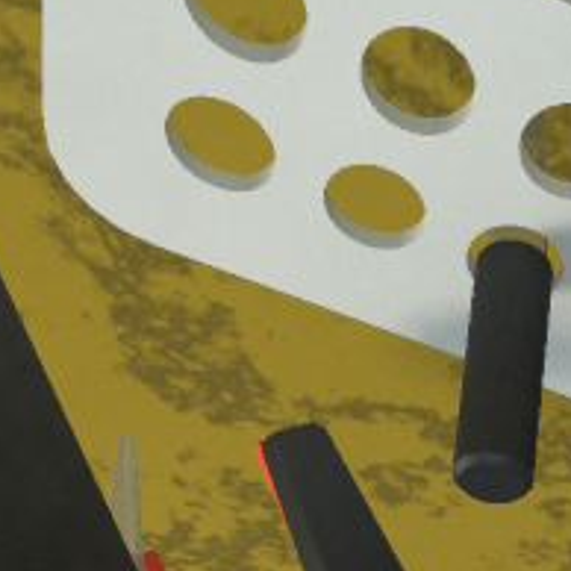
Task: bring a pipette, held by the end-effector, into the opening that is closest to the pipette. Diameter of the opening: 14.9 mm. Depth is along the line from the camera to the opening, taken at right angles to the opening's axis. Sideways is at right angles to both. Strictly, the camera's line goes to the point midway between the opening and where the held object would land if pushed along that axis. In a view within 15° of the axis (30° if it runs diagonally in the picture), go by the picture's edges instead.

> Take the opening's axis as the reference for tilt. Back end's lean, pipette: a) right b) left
a
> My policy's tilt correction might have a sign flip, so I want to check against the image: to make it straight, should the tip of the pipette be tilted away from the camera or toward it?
The tip should be tilted toward the camera.
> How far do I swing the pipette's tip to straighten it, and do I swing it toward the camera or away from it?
7°, toward the camera
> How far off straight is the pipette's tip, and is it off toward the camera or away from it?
7°, away from the camera
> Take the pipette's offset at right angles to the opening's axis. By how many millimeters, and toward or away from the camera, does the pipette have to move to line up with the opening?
1 mm away from the camera.
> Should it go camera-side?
No.
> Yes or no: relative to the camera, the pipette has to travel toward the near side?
No
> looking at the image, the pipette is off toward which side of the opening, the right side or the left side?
the left side
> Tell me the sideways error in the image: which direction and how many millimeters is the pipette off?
Left, 5 mm
